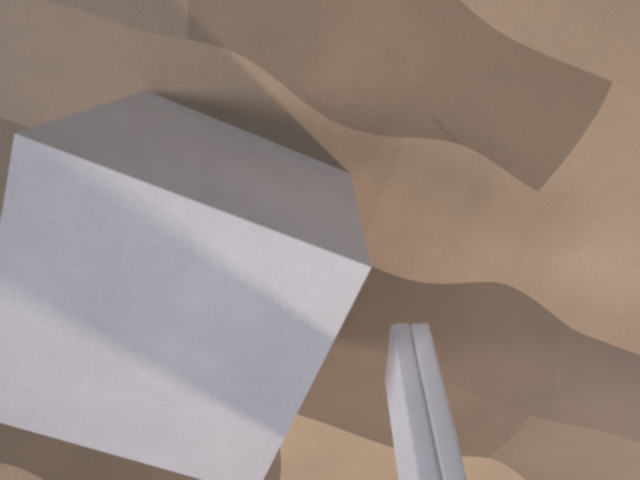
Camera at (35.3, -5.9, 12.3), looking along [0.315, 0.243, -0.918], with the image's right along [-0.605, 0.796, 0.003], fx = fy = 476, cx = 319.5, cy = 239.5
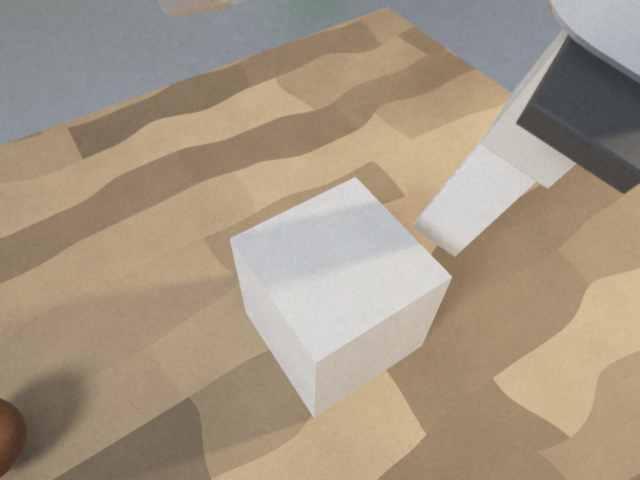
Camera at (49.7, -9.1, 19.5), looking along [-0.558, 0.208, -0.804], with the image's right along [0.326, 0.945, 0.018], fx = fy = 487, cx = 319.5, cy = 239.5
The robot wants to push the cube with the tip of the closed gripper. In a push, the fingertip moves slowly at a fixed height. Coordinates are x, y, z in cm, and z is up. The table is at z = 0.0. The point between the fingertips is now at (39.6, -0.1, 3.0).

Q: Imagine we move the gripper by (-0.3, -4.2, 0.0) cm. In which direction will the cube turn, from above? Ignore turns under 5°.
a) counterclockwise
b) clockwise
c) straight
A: a
